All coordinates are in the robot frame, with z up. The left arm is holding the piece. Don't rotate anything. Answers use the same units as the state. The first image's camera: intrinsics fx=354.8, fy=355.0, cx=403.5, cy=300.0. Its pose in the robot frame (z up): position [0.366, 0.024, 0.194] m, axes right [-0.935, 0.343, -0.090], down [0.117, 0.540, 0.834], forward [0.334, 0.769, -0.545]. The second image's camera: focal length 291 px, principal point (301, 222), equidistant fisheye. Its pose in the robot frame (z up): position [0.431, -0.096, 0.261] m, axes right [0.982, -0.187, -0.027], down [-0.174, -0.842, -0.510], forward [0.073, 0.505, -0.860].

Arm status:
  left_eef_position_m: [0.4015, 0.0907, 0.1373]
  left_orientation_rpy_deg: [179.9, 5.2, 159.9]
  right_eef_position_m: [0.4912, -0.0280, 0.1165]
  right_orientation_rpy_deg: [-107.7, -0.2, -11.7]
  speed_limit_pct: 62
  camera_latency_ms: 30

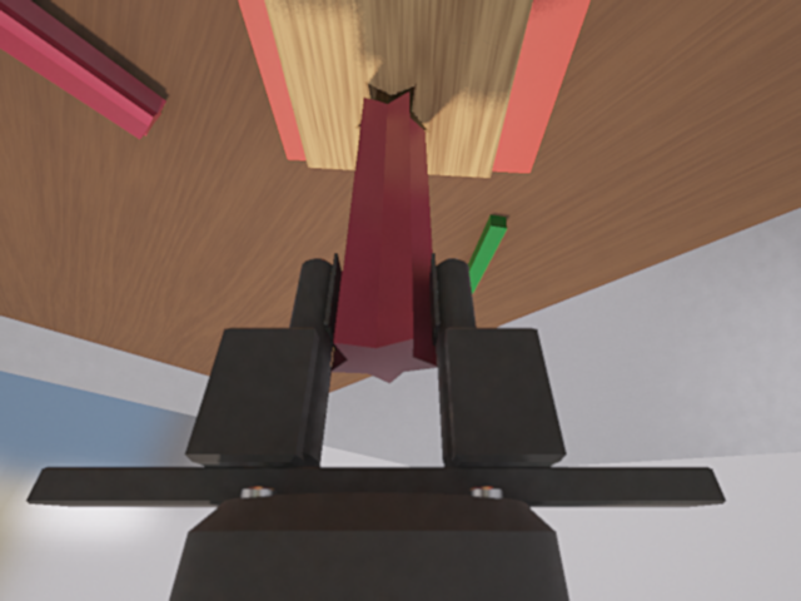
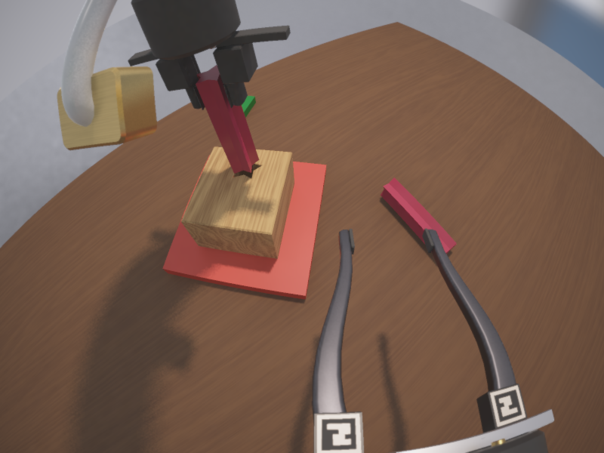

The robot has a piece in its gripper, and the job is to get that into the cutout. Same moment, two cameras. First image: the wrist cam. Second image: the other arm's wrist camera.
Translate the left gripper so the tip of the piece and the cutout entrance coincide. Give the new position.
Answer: [0.4017, 0.0910, 0.1318]
